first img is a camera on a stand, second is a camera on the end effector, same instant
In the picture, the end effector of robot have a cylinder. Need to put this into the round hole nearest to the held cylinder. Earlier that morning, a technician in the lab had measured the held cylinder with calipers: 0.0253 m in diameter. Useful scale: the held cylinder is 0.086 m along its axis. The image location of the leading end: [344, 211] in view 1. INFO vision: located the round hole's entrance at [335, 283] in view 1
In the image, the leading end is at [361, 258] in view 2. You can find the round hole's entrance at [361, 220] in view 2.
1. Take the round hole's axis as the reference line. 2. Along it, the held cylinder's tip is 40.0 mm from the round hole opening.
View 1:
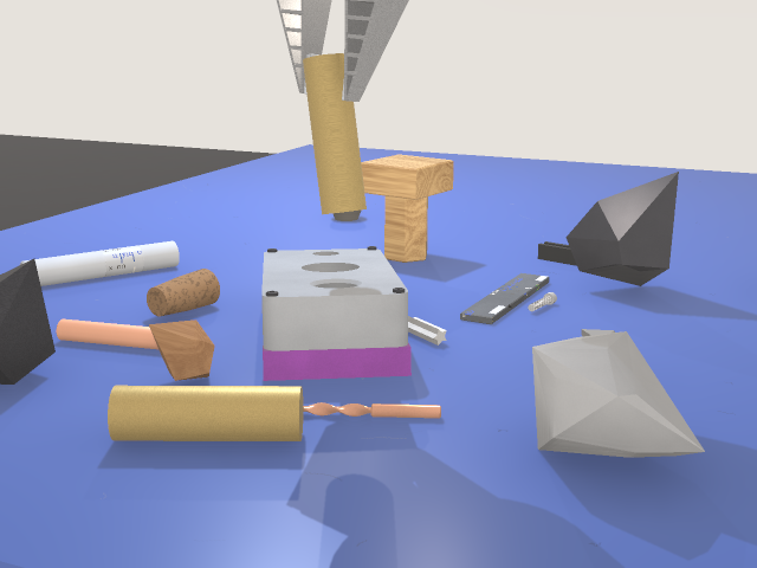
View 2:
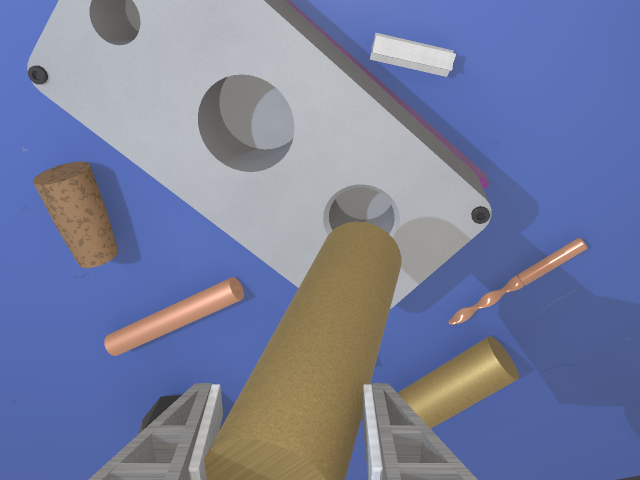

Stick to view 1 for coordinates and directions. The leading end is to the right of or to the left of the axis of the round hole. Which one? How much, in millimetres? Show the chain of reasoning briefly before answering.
Leading end at [344, 211], round hole at [335, 283]
Gap along the axis ≈ 40.0 mm
Pushed straight in, it lands at [345, 282]
Its miss has a component of 9.4 px to the right
Scale that way ≈ 1.77 px/mm
Offset = 9.4 / 1.77 = 5.3 mm
Answer: Right, 5.3 mm

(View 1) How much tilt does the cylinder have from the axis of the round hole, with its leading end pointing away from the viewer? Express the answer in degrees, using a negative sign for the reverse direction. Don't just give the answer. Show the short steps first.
If it were straight, the cylinder would be seen about 84° from end-on
It's seen about 89° from end-on
Its back end leans 89 - 84 = 5° away from the viewer, so its leading end points toward the viewer
Answer: -5

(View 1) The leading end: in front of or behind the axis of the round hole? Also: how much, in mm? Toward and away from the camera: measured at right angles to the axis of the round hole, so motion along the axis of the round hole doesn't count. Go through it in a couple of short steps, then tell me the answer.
View 1: leading end at [344, 211], round hole at [335, 283]
View 2: leading end at [361, 258], round hole at [361, 220]
Let g be the gap along the axis, d the offset away from view 1's camera, and s the offset to the right in view 1
s ≈ 5.3 mm
In view 1 it looks 39.9 mm out along the axis: 0.98 g + 0.18 d = 39.9
In view 2 it looks 1.3 mm across the axis (right is positive): -0.77 d + 0.64 s = 1.3
Solving: g = 40.2 mm, d = 2.7 mm
Answer: Behind, 2.7 mm

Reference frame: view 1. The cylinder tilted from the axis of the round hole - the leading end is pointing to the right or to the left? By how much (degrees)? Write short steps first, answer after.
Leading end at [344, 211]
50 mm back along its center line: [333, 122]
If it were straight, that would be at [343, 121]
The difference has a component of 9.8 px to the left
At about 1.81 px/mm, that's 9.8 / 1.81 = 5.4 mm
Its back end leans asin(5.4 / 50) = 6° that way, so its leading end points to the right
Answer: Right, 6 degrees
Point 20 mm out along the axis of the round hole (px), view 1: [335, 248]
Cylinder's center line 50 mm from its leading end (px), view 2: [319, 361]
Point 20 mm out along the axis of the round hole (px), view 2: [358, 244]
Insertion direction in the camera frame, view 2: [0.11, -0.46, 0.88]
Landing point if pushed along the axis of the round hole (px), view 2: [366, 206]
